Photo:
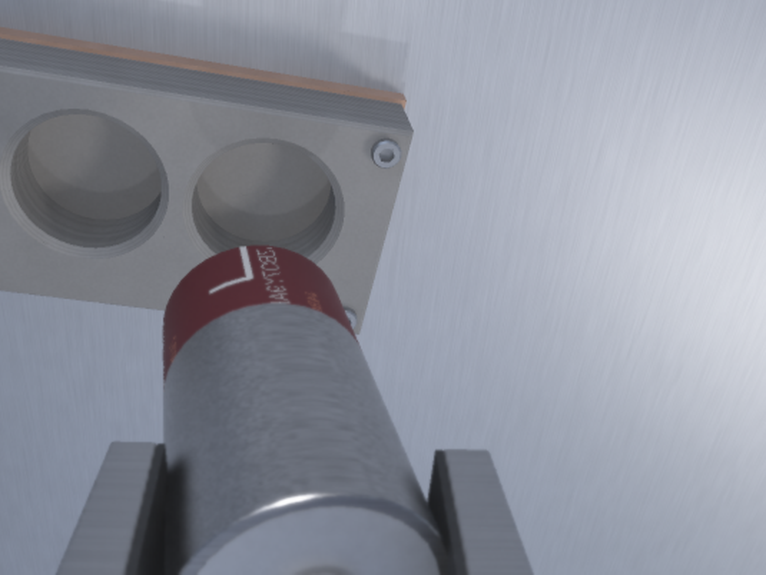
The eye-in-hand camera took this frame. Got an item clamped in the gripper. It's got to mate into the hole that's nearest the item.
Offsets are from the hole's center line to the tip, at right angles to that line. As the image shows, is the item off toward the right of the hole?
No
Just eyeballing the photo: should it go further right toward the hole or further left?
It should go further right.
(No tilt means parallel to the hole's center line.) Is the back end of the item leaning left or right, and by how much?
Right, 7.3°
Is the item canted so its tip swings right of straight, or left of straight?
Left
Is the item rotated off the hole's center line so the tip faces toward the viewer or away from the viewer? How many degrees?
Away, 4.6 degrees
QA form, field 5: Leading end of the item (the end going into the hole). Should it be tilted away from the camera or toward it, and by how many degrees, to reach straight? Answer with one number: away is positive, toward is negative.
-4.6°
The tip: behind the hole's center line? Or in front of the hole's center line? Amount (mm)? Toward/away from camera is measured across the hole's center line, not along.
In front, 1 mm
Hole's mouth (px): (263, 213)
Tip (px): (253, 324)
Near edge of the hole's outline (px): (265, 146)
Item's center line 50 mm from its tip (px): (297, 533)
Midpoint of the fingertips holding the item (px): (298, 504)
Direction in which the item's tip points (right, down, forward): [-0.18, -0.41, 0.89]
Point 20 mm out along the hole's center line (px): (263, 256)
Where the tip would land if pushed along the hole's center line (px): (256, 211)
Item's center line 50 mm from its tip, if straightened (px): (246, 558)
